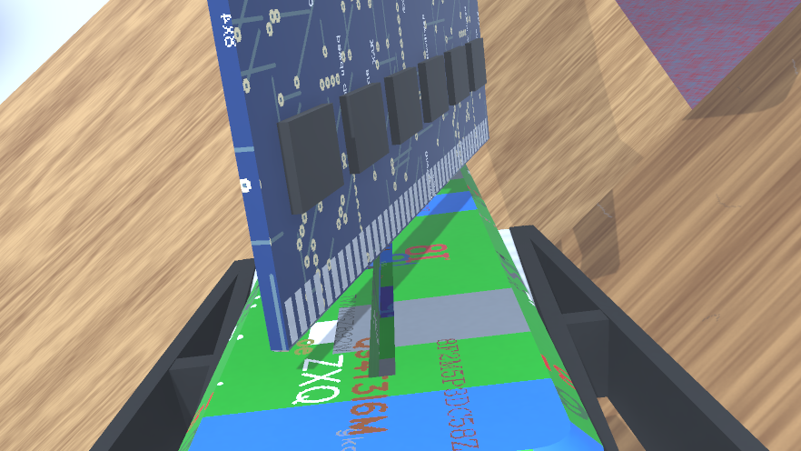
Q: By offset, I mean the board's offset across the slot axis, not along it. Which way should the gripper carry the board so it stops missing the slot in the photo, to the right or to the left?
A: It should carry it to the left.
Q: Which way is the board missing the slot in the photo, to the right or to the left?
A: It's missing it to the right.
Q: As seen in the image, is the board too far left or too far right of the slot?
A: Too far right
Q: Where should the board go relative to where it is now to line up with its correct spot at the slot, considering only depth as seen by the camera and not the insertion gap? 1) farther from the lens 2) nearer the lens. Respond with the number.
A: 1
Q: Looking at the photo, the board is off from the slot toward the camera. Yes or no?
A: Yes
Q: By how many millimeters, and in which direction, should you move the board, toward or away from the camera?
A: 2.5 mm away from the camera
